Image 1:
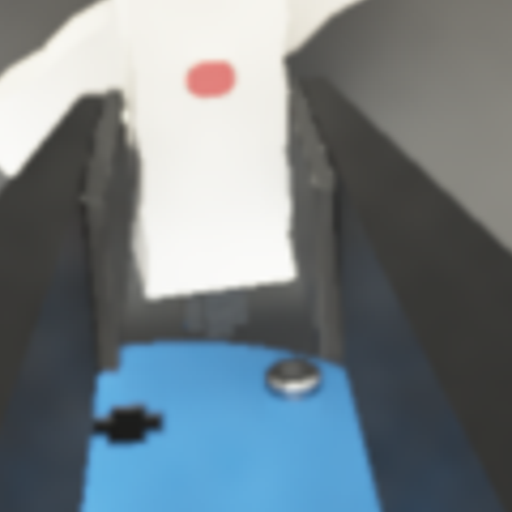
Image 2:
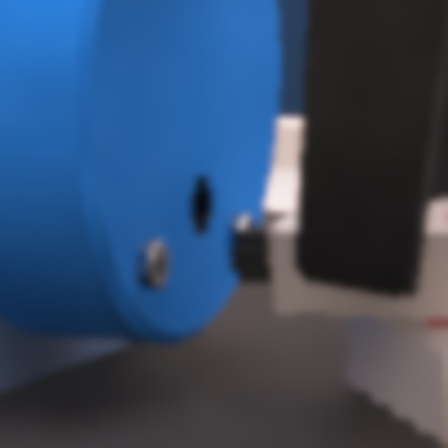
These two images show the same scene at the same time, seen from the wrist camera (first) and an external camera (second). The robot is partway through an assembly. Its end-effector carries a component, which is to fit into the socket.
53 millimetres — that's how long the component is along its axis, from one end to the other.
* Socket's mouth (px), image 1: (127, 424)
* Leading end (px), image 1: (214, 320)
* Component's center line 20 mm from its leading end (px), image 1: (206, 162)
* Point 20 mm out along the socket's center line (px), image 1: (112, 266)
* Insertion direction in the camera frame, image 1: [0.06, 0.93, 0.36]
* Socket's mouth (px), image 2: (202, 205)
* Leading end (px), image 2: (239, 254)
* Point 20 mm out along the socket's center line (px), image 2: (338, 213)
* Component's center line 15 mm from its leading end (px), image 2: (344, 256)
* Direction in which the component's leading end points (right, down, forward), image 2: [-0.94, -0.05, 0.34]
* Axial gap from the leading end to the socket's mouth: 9.7 mm
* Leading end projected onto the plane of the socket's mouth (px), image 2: (172, 250)
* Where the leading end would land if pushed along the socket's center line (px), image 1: (219, 394)

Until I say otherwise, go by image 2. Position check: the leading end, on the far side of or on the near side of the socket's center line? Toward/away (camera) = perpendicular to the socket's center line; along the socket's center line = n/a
Near side

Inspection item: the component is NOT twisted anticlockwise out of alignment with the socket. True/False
False

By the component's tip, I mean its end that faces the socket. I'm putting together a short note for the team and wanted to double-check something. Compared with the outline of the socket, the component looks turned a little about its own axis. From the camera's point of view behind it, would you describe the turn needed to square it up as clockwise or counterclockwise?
Clockwise

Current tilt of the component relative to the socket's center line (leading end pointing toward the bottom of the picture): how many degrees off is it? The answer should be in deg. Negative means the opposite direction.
2.6

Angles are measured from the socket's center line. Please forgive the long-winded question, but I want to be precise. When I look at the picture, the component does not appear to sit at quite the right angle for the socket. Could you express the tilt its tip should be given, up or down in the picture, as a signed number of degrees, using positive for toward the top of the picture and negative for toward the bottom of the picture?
+2.6°

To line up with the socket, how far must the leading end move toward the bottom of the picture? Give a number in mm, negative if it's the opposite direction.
-6.4

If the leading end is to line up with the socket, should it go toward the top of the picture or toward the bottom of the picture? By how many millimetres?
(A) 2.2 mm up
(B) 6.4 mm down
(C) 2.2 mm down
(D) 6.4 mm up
D

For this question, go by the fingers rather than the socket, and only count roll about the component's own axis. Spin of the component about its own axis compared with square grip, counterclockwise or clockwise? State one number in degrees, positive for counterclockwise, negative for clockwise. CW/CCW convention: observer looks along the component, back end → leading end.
8.7

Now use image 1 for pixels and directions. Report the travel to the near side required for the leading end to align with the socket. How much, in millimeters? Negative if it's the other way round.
4.6

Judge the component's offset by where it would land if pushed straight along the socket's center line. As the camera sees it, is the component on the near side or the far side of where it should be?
the far side

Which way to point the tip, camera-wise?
Toward the camera.

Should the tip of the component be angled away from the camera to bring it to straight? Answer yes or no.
no
